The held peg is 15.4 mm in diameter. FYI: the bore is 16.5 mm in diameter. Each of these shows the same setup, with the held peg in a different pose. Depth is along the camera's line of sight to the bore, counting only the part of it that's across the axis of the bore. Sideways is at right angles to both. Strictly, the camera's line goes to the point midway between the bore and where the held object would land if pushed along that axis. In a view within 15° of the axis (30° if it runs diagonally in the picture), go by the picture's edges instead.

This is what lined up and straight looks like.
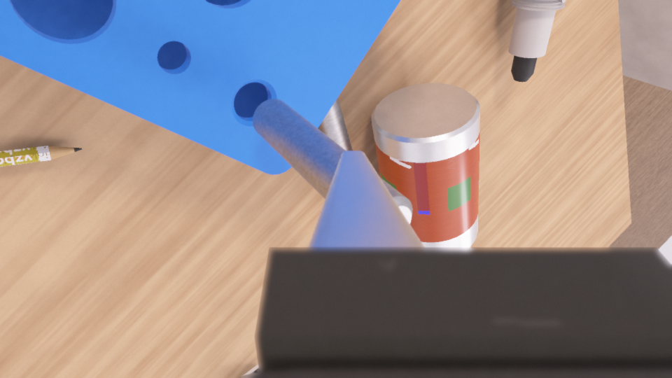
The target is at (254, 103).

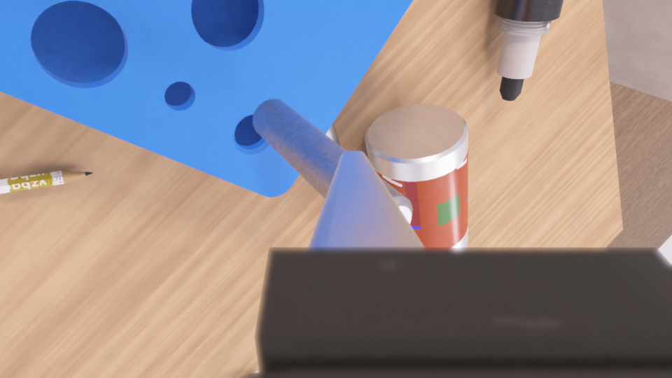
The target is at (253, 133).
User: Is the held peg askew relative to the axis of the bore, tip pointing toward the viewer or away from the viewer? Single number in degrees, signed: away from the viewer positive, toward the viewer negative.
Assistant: 0
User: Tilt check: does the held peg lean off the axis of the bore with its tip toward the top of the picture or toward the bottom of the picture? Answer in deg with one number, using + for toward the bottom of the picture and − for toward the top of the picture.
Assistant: 0
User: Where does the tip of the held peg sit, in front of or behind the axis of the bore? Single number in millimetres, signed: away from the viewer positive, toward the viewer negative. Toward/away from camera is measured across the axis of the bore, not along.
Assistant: -13.9
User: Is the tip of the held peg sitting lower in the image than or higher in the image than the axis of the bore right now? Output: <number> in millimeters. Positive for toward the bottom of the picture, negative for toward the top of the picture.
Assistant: -9.5

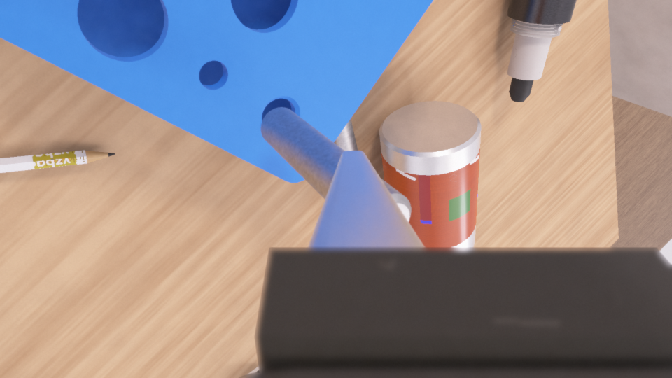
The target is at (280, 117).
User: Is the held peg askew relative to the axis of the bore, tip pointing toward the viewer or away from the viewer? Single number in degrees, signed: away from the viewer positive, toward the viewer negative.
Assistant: 5
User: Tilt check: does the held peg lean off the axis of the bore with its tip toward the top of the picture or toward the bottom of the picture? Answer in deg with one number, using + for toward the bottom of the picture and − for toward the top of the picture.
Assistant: 0
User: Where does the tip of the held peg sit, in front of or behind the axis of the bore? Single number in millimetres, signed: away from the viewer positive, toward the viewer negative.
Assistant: -13.3
